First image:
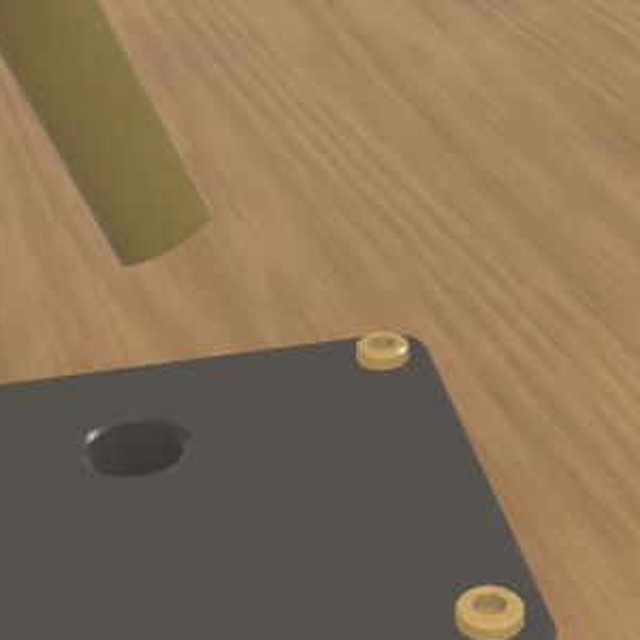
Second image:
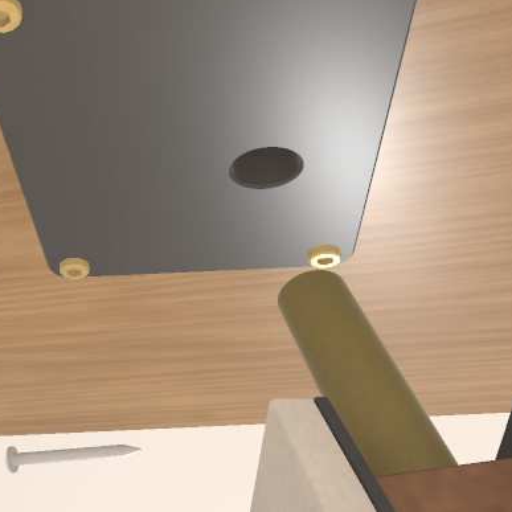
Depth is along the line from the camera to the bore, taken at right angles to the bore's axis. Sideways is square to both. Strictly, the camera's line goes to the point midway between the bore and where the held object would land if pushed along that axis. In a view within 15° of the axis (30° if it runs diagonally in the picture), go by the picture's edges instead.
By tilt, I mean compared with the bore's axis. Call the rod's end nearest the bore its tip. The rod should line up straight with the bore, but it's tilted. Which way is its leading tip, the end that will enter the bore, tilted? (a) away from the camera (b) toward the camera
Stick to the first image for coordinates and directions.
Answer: b
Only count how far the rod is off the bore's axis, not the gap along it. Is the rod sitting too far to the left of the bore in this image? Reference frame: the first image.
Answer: No
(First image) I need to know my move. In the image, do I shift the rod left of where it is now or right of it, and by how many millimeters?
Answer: Left of it, 5.9 mm
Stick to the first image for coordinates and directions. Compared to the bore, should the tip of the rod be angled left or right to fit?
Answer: Left.
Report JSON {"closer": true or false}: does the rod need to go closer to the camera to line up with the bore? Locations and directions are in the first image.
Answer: {"closer": true}
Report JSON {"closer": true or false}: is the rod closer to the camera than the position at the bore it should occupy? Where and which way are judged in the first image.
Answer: {"closer": false}
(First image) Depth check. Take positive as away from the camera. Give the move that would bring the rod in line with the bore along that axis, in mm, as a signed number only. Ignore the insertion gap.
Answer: -4.3
